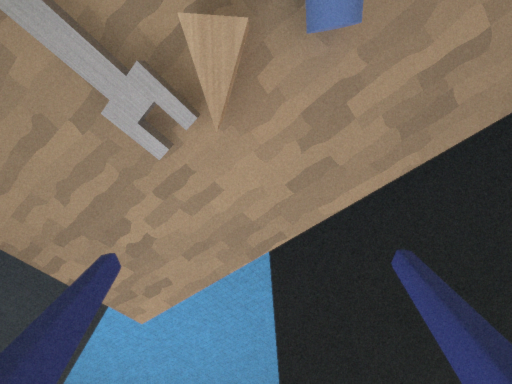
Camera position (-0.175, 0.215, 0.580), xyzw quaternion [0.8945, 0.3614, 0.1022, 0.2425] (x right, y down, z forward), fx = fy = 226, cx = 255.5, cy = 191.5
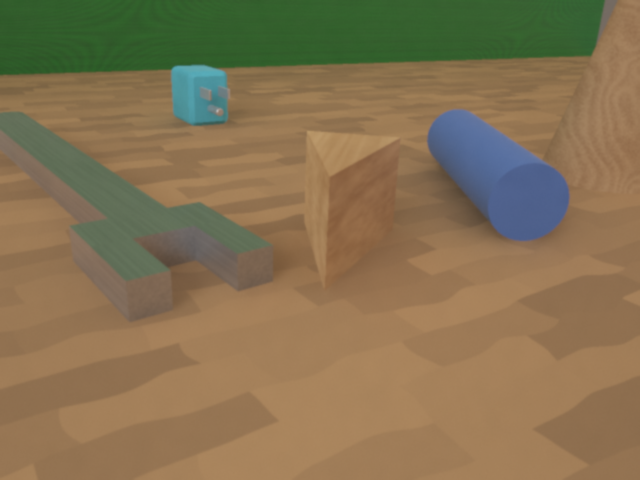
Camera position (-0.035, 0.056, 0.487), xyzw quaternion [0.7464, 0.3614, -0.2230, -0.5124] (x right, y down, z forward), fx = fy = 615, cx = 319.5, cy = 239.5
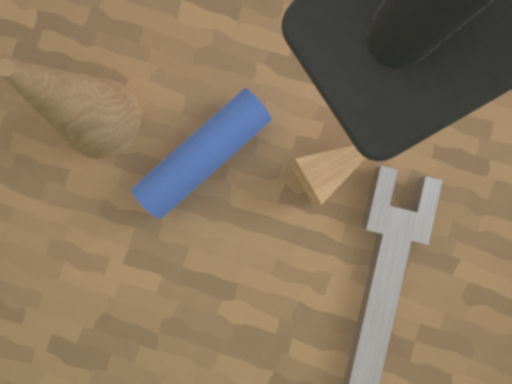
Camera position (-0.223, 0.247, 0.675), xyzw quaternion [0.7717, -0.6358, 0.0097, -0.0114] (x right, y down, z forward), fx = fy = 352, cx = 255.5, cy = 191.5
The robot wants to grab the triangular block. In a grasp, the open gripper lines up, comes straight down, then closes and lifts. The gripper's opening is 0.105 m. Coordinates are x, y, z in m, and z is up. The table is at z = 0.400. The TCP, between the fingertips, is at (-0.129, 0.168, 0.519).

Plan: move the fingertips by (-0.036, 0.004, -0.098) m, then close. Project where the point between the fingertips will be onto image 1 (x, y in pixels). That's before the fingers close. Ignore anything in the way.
(221, 122)

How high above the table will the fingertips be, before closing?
0.021 m

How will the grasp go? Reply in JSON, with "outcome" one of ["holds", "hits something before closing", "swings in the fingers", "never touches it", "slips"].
{"outcome": "holds"}
